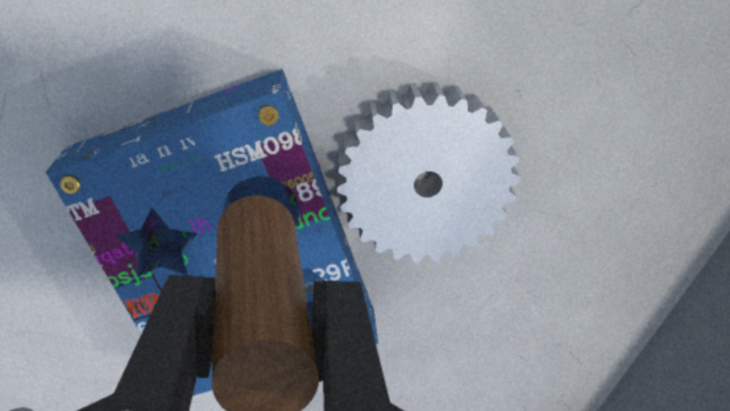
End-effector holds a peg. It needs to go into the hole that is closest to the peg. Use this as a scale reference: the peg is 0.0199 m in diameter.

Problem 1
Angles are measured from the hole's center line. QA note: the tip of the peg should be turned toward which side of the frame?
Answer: Right
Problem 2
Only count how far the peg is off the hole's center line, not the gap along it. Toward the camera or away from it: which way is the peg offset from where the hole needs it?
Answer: Toward
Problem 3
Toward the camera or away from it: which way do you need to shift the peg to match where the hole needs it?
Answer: Away
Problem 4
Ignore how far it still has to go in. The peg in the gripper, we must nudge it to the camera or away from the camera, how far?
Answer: Away from the camera, 10.0 mm.
